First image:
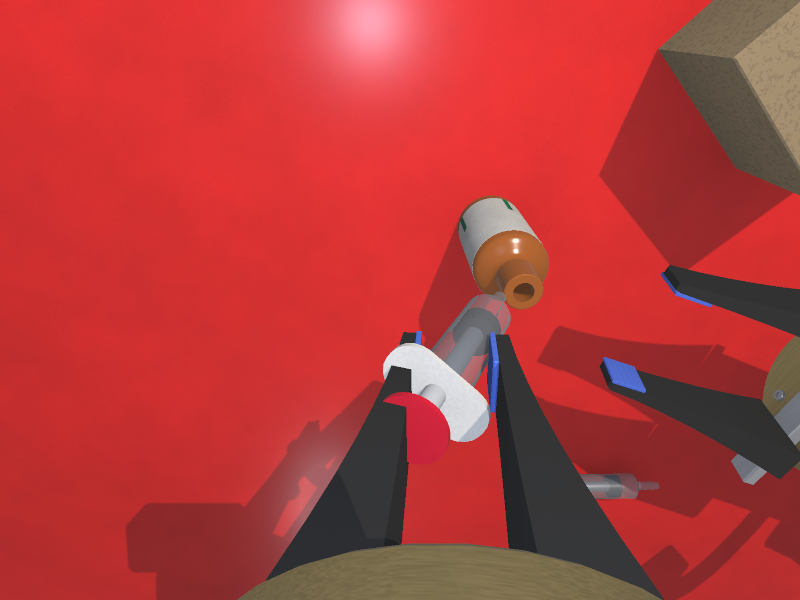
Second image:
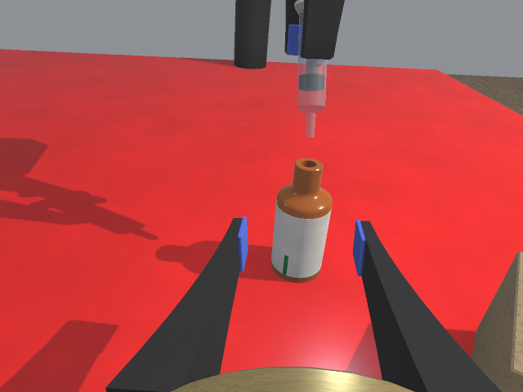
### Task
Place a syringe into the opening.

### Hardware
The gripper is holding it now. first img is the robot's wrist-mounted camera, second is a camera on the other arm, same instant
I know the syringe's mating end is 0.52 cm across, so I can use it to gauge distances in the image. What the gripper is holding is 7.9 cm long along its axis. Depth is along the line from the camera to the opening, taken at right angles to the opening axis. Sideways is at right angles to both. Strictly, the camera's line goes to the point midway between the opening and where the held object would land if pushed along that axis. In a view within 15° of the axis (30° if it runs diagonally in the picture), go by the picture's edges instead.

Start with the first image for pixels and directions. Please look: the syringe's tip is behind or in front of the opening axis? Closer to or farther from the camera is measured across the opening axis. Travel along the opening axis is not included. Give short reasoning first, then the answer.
The first image: leading end at x=499, y=297, opening at x=523, y=292
The second image: leading end at x=310, y=137, opening at x=309, y=163
Let g be the gap along the axis, d the offset away from the first image's camera, and s the offset to the right in the first image
s ≈ -8.0 mm
In the first image it looks -2.1 mm out along the axis: 0.52 g + 0.85 d + 0.03 s = -2.1
In the second image it looks 13.2 mm out along the axis: 0.9 g - 0.33 d - 0.28 s = 13.2
Solving: g = 9.3 mm, d = -7.9 mm
Answer: in front
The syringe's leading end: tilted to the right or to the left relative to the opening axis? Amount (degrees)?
right, 21°
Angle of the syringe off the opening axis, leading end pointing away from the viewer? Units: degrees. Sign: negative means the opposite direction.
17
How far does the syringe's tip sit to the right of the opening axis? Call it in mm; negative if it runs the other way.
-8.0
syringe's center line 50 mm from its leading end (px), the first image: x=452, y=367
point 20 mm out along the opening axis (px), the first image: x=538, y=321
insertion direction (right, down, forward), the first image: [-0.04, -0.47, 0.88]
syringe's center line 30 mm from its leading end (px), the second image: x=311, y=78
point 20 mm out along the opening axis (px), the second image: x=313, y=126
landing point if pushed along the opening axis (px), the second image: x=307, y=154
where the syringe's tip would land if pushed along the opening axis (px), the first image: x=494, y=284
